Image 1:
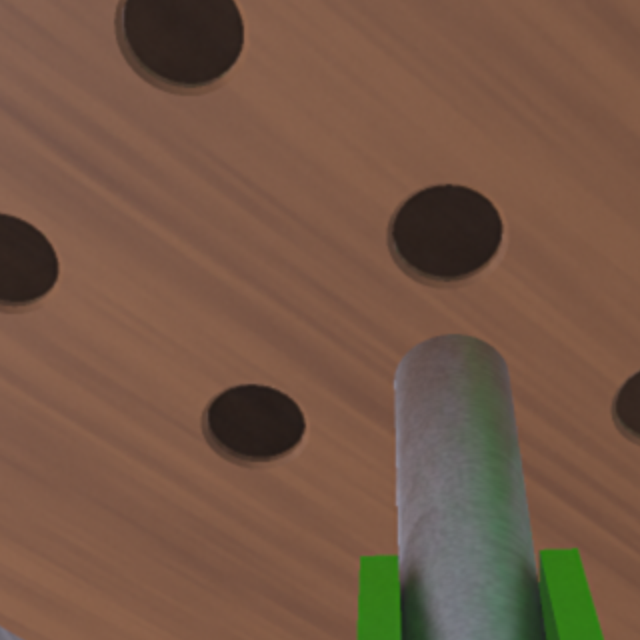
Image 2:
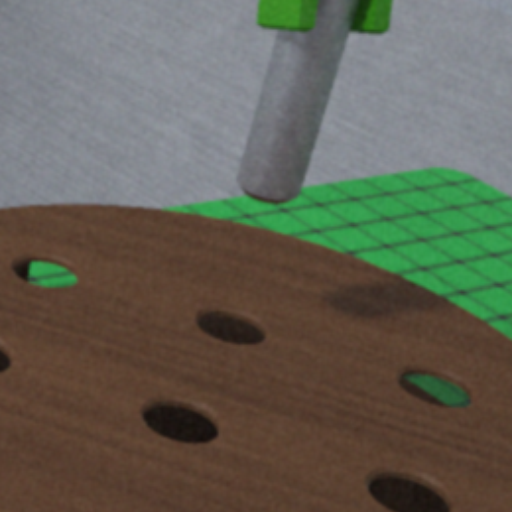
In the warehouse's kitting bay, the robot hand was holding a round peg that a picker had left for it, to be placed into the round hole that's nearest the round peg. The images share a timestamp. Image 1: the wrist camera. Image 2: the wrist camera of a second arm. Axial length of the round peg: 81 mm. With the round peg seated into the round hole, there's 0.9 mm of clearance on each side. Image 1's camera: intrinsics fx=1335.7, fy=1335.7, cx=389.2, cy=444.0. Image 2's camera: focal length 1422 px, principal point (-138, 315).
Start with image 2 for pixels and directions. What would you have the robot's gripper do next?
It's lined up and straight, so slide it straight in.
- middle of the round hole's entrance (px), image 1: (447, 237)
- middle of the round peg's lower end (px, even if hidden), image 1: (451, 372)
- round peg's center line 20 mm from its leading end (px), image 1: (459, 475)
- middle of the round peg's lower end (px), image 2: (265, 194)
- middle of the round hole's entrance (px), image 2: (232, 325)
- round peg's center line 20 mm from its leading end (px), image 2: (289, 111)
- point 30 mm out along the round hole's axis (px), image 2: (261, 211)
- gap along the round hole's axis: 34.2 mm
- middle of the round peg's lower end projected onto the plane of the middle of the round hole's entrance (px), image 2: (232, 324)
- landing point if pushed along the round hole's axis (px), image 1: (448, 234)
